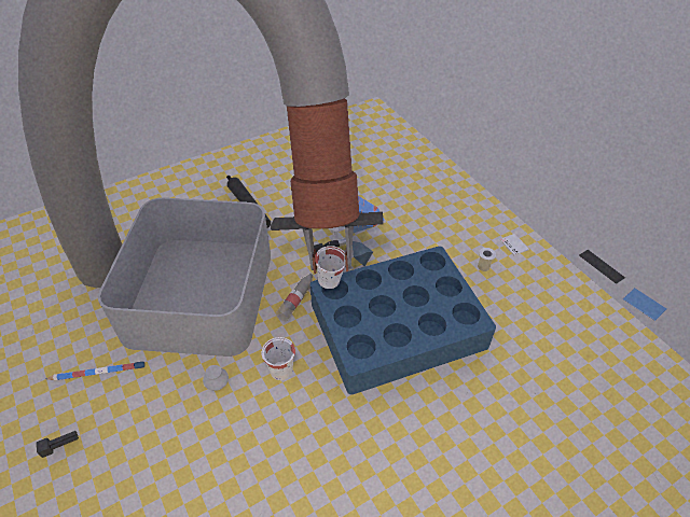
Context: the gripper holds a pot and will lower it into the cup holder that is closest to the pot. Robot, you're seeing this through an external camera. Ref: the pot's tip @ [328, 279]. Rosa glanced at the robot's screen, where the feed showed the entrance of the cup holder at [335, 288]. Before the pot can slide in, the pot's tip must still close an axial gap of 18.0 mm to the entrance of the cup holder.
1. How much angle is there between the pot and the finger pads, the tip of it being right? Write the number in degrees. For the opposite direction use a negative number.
-10

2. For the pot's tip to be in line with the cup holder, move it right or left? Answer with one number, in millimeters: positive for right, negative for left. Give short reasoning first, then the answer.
Tip at [328, 279], cup holder at [335, 288]
Gap along the axis ≈ 18.0 mm
Pushed straight in, it lands at [329, 289]
Its miss has a component of 5.9 px left
Scale that way ≈ 0.87 px/mm
Offset = 5.9 / 0.87 = 6.8 mm
So: 6.8
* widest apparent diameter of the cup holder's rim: 27 px
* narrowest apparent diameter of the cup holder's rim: 21 px
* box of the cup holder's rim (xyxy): [321, 278, 348, 299]
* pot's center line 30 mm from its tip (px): [330, 264]
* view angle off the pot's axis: 35°
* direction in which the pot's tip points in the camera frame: [-0.09, 0.60, 0.79]
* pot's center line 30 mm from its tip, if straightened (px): [328, 262]
